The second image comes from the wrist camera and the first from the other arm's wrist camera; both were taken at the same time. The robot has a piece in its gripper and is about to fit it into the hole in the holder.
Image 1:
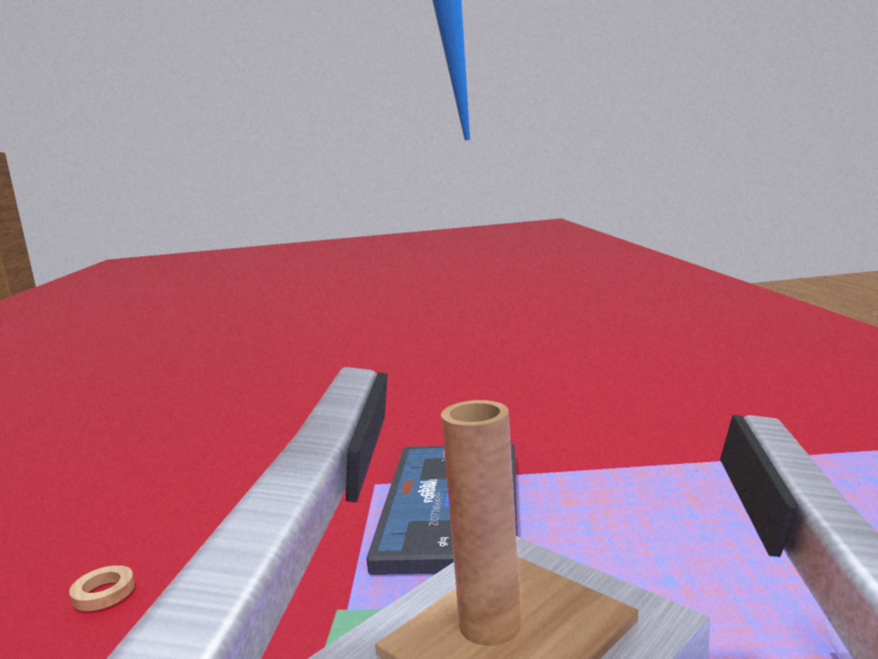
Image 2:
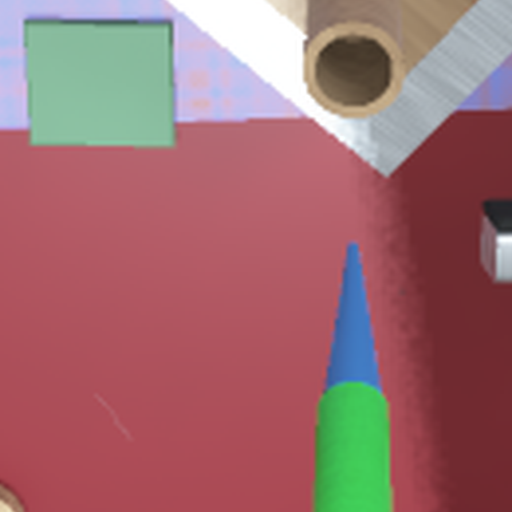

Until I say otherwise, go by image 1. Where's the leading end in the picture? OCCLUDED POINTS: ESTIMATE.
[467, 140]
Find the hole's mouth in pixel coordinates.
[474, 412]
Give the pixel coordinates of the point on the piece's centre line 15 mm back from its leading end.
[456, 67]
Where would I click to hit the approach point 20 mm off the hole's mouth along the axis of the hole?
[468, 331]
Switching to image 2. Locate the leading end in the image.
[353, 246]
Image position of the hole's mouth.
[353, 70]
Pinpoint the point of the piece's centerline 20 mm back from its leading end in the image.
[352, 348]
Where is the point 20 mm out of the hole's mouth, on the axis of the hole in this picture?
[353, 122]
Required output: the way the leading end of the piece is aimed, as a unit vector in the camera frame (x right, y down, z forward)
[-0.01, -0.41, 0.91]
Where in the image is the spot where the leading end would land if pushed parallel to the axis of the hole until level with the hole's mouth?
[353, 54]
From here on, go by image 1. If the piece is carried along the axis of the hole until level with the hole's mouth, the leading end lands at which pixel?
[486, 411]
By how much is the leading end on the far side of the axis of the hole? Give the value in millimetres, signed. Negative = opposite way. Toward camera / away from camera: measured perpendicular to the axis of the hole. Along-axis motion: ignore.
-0.1
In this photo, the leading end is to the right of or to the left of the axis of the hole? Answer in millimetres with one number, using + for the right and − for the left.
2.7
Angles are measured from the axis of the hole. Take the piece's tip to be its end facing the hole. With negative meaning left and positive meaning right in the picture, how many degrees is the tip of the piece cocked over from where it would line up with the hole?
5°
